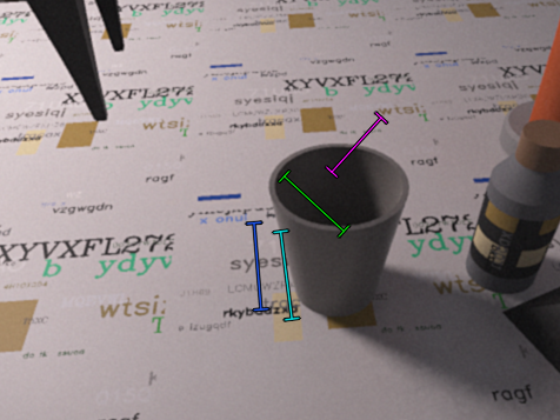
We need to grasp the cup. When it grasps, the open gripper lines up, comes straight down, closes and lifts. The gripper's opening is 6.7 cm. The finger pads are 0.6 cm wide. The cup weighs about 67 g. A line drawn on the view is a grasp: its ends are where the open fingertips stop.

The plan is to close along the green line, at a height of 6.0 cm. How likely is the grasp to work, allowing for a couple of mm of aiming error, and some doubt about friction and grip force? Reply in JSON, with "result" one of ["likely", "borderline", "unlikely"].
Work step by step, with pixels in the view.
Open fingertips: (284, 176) and (343, 231)
Way in: clear.
The fingers overlap it by 2.9 cm from their tips.
Width at the pads: 0.5 cm
Once gripped, the pads press on it head-on.
Weight: about 67 g
Center of mass: (336, 241), 3.7 cm horizontally from the middle of where it's gripped
The pads can hold that.
Answer: {"result": "likely"}
